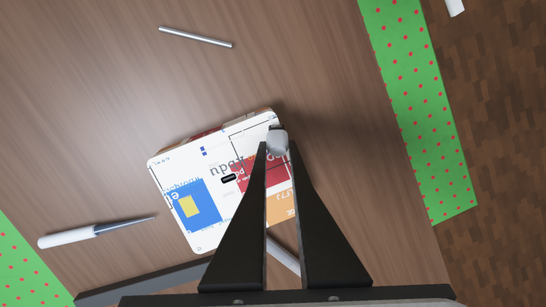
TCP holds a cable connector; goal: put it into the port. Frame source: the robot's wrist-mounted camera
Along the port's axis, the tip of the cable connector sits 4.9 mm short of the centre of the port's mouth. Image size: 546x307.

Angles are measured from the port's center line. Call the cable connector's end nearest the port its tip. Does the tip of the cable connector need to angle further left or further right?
Further left
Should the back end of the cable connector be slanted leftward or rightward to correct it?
It should be slanted rightward.
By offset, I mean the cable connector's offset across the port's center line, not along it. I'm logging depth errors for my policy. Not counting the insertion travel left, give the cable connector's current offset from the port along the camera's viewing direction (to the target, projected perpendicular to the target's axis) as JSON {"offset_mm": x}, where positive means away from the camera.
{"offset_mm": -40}
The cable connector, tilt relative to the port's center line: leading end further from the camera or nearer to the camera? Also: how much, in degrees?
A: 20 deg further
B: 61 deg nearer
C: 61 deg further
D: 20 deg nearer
D
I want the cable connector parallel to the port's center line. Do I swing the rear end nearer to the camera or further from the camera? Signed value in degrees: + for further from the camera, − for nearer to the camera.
-20
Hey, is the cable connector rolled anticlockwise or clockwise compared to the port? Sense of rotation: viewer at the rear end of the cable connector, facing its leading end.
clockwise
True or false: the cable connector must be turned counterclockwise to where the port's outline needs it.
True
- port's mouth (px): (228, 178)
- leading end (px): (276, 127)
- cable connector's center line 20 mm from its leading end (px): (277, 141)
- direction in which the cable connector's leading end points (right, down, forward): [-0.02, -0.57, 0.82]
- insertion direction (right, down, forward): [-0.10, -0.25, 0.96]
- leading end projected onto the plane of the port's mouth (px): (275, 126)
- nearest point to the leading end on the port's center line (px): (228, 180)
